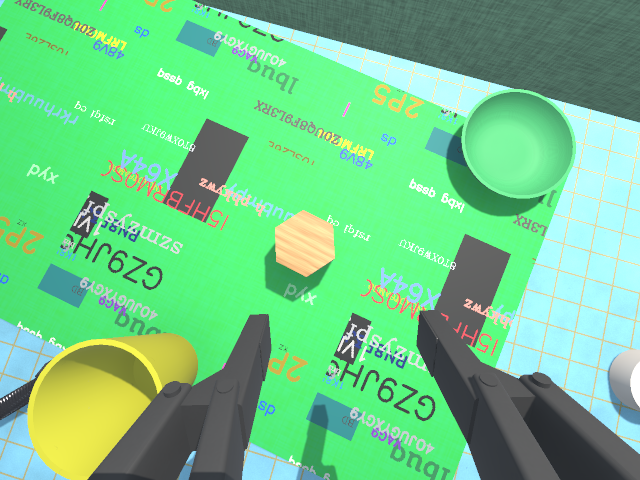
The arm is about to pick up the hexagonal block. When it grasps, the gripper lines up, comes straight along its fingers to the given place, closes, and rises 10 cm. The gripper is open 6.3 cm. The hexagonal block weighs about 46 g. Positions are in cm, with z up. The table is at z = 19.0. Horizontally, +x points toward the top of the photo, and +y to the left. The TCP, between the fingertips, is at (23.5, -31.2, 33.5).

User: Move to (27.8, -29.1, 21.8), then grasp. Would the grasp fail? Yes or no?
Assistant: No
